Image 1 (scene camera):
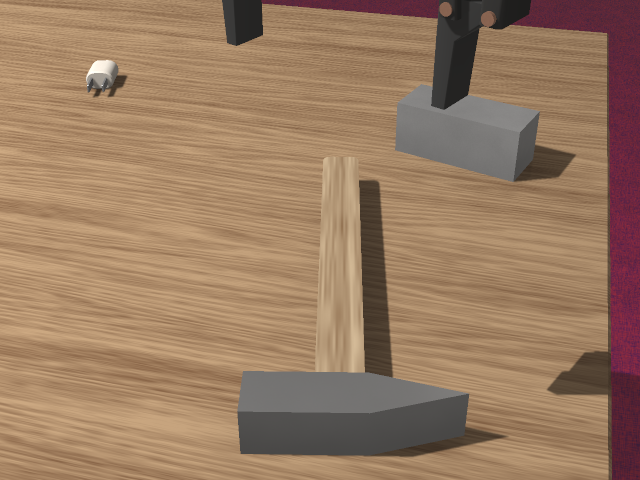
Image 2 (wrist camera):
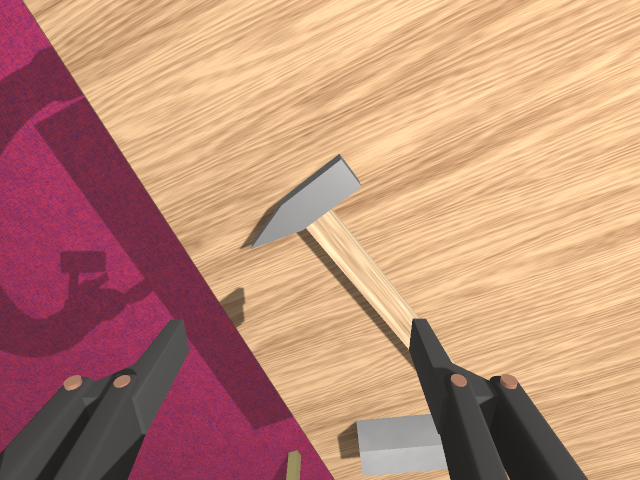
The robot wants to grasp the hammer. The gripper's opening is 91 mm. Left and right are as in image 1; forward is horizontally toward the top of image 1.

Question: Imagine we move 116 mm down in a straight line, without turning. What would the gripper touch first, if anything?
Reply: Nothing
